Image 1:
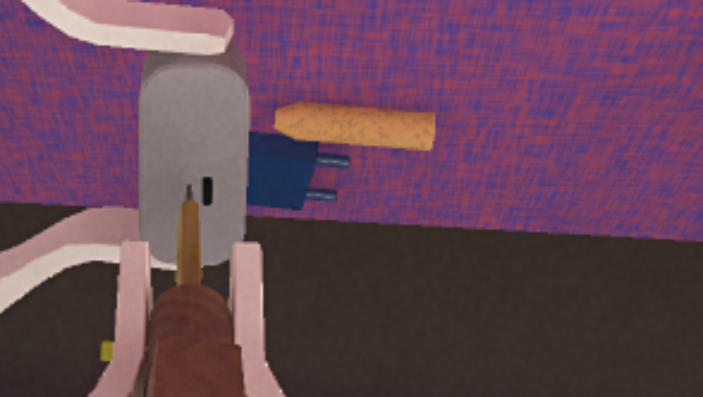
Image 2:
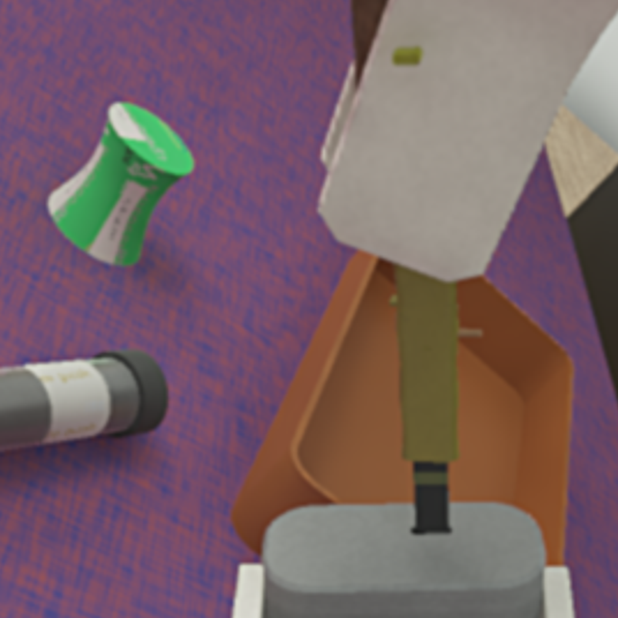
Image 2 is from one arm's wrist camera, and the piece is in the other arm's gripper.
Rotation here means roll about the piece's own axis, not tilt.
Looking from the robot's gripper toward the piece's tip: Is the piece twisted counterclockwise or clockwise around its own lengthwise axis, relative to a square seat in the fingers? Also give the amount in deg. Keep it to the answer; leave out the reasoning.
8 deg clockwise

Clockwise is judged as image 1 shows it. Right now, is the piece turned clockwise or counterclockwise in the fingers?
Clockwise
